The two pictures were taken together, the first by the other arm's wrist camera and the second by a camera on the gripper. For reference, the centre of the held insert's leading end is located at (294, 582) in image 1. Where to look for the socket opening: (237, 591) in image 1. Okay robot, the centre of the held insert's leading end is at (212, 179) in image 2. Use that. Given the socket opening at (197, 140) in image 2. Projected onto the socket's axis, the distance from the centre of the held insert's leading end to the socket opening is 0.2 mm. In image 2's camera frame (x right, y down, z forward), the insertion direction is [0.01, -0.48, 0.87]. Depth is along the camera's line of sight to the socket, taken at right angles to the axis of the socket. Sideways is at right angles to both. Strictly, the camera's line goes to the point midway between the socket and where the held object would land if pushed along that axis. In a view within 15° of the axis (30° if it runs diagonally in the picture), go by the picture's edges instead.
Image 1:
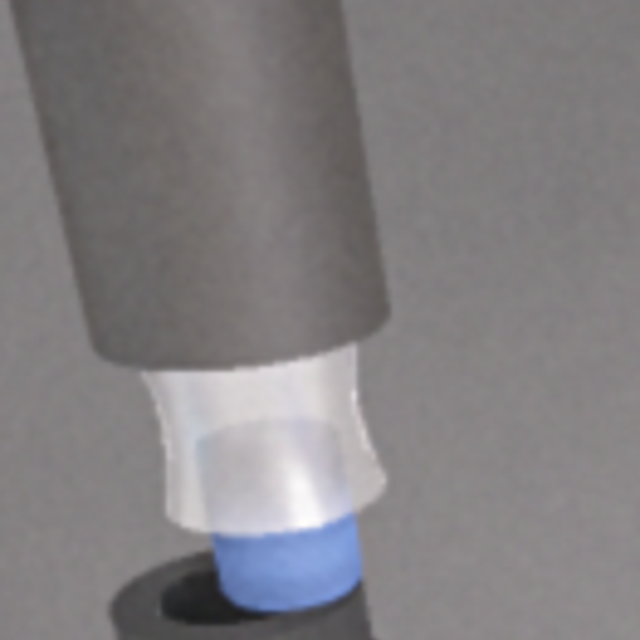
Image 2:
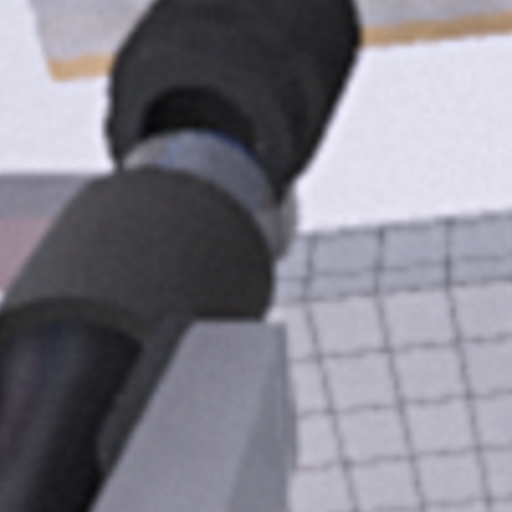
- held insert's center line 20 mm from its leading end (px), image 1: (224, 229)
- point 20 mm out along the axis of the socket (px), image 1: (163, 238)
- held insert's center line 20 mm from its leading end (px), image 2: (144, 302)
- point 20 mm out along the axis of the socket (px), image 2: (126, 260)
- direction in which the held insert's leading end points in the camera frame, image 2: [0.01, -0.48, 0.88]
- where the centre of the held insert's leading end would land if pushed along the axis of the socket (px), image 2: (213, 178)
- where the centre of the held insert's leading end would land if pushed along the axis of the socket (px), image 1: (294, 585)
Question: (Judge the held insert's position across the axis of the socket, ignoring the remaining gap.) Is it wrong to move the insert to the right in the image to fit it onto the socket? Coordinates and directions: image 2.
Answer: Yes
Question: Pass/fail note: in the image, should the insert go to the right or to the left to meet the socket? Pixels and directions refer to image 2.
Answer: To the left
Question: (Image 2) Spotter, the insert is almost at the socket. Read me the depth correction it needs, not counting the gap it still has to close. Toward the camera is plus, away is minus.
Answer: +2 mm
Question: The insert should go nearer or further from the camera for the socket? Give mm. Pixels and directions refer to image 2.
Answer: Nearer, 2 mm.
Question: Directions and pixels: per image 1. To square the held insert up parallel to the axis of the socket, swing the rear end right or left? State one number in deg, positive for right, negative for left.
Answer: 0
